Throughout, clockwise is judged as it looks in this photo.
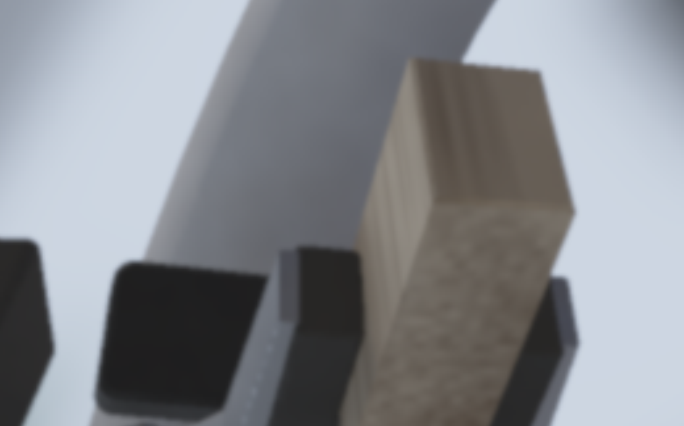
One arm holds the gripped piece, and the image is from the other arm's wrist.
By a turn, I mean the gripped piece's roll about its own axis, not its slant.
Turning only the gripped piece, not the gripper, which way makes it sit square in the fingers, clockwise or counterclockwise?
Clockwise
